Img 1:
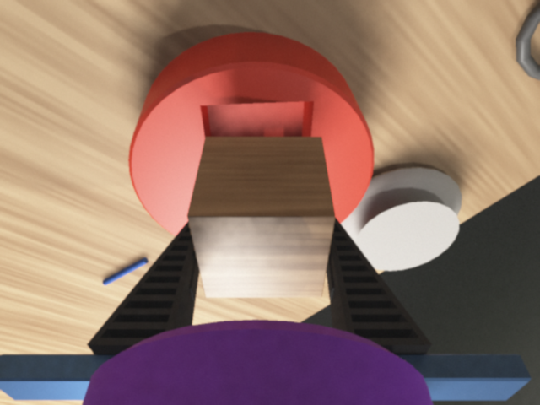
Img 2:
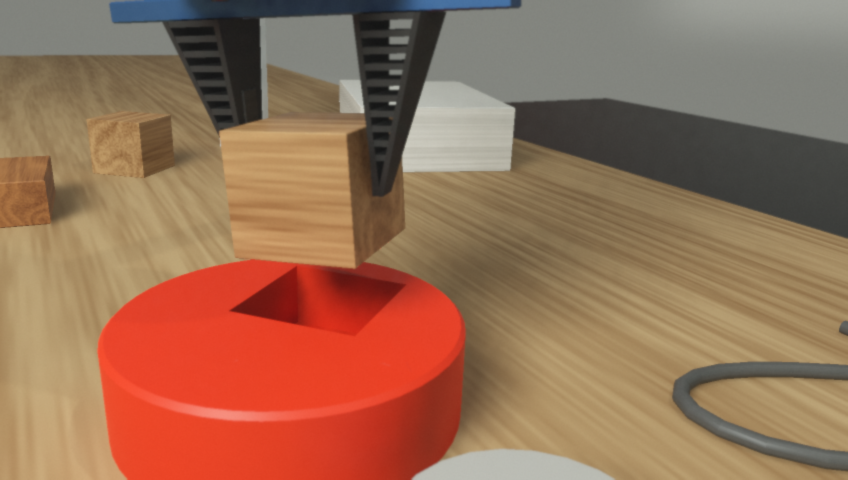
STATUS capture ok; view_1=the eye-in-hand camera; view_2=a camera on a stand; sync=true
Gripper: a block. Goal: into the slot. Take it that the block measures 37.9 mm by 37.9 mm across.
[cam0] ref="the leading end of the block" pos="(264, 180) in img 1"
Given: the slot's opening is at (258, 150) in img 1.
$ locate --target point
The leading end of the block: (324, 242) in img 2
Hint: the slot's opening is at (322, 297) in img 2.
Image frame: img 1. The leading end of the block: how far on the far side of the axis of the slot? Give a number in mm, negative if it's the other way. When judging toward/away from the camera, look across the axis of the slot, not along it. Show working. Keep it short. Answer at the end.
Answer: Img 1: leading end at (264, 180), slot at (258, 150)
Img 2: leading end at (324, 242), slot at (322, 297)
Let g be the gap along the axis, d the offset away from img 1's camera, and s the offset to the right in img 1
s ≈ 1.1 mm
In img 1 it looks 11.0 mm out along the axis: 0.58 g + 0.81 d - 0.01 s = 11.0
In img 2 it looks 16.3 mm out along the axis: 0.92 g - 0.37 d - 0.17 s = 16.3
Solving: g = 18.2 mm, d = 0.6 mm
So: 0.6

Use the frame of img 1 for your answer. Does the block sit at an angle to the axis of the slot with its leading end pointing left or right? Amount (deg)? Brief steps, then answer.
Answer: Leading end at (264, 180)
30 mm back along its center line: (262, 244)
If it were straight, that would be at (270, 244)
The difference has a component of 7.4 px left
At about 3.31 px/mm, that's 7.4 / 3.31 = 2.2 mm
Its back end leans asin(2.2 / 30) = 4° that way, so its leading end points right
So: right, 4°

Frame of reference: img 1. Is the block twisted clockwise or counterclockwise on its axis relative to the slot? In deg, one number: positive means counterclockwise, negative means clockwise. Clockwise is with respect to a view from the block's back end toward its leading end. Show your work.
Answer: Across its leading end, its midline runs from (211, 180) to (317, 180)
Matched to the slot, that would run from (211, 180) to (317, 180)
So it's rolled about 0°
So: 0
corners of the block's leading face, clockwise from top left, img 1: (205, 136), (321, 136), (313, 217), (217, 217)
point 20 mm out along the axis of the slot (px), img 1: (261, 183)
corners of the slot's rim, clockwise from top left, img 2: (228, 311), (296, 265), (406, 284), (354, 336)
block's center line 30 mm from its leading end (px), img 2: (316, 144)
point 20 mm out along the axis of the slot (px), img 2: (321, 236)
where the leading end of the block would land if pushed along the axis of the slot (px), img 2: (325, 298)
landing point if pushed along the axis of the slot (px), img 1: (261, 151)

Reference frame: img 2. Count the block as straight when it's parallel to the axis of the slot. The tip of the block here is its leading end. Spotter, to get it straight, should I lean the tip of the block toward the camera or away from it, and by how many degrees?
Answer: Away from the camera, 2°
